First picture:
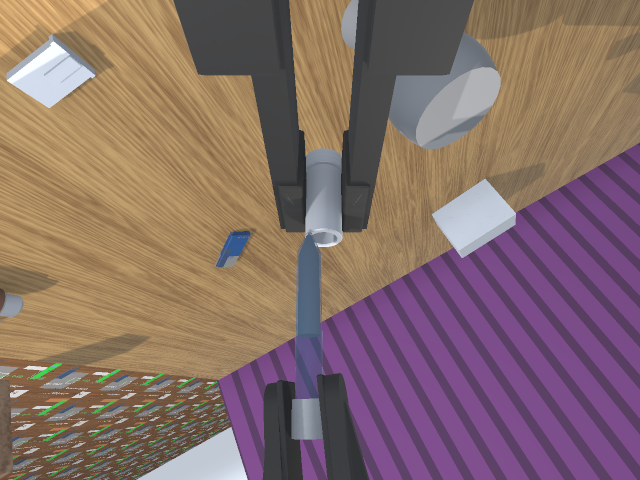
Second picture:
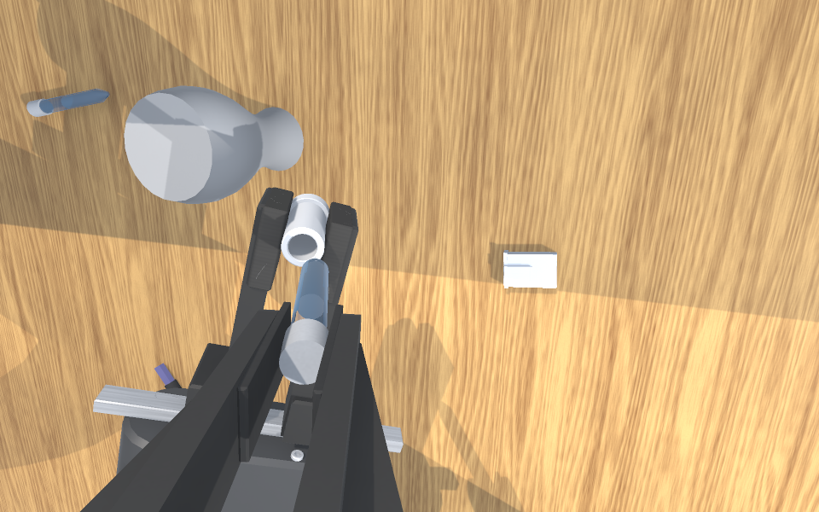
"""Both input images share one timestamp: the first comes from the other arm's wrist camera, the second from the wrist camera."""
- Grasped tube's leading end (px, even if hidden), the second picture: (315, 263)
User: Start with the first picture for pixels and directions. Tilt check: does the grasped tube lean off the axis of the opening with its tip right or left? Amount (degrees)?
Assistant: Left, 1°
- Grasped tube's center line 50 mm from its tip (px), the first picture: (308, 384)
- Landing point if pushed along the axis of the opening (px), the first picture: (309, 233)
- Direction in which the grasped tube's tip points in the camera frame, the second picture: [-0.14, -0.30, 0.94]
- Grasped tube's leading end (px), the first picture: (309, 233)
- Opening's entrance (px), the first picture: (323, 238)
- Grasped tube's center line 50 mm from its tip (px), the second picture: (308, 331)
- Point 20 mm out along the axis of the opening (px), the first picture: (323, 290)
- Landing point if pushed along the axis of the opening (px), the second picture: (315, 263)
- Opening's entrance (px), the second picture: (302, 247)
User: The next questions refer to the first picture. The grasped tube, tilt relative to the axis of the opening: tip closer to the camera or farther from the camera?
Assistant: Closer
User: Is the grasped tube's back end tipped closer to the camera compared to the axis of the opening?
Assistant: No
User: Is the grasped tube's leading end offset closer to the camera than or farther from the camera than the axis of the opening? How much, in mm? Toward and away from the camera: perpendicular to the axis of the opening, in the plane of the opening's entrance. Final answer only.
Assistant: Closer, 4.2 mm
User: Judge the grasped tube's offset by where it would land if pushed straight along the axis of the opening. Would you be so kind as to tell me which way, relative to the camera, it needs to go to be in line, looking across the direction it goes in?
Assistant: Away from the camera
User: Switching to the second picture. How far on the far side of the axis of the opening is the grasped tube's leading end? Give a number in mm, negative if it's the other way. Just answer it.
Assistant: 4.8
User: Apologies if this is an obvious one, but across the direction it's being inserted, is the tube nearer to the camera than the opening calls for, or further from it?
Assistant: further
